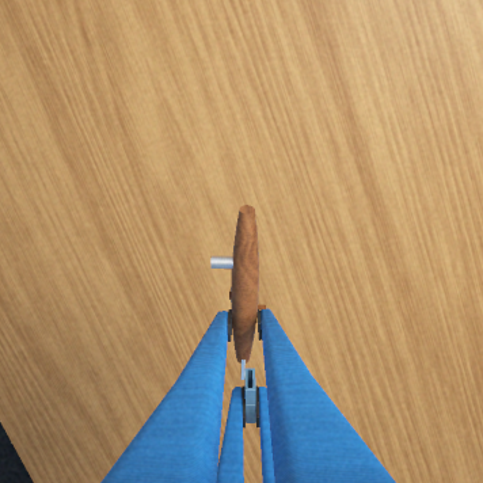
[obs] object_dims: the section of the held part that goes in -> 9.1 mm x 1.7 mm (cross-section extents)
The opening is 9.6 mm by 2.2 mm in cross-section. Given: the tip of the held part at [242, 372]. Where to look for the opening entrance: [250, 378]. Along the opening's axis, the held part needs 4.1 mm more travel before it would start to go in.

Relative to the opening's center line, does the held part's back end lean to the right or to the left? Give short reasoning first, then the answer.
Tip at [242, 372]
50 mm back along its center line: [245, 275]
If it were straight, that would be at [240, 284]
The difference has a component of 5.1 px to the right
At about 2.6 px/mm, that's 5.1 / 2.6 = 2.0 mm
Its back end leans asin(2.0 / 50) = 2° that way, so its tip points to the left
=> right
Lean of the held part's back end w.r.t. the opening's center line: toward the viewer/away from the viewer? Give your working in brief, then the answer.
If it were straight, the held part would be seen about 39° from end-on
It's seen about 46° from end-on
Its back end leans 46 - 39 = 7° away from the viewer, so its tip points toward the viewer
=> away
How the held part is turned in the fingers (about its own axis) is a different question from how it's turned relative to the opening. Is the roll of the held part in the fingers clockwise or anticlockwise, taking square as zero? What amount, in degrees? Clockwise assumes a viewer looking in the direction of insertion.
0 degrees
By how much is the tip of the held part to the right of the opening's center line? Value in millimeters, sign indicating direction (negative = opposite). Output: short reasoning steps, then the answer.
Tip at [242, 372], opening at [250, 378]
Gap along the axis ≈ 4.1 mm
Pushed straight in, it lands at [242, 378]
Its miss has a component of 7.3 px to the left
Scale that way ≈ 2.28 px/mm
Offset = 7.3 / 2.28 = 3.2 mm
=> -3.2
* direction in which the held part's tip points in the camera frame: [-0.01, 0.90, 0.43]
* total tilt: 7 degrees
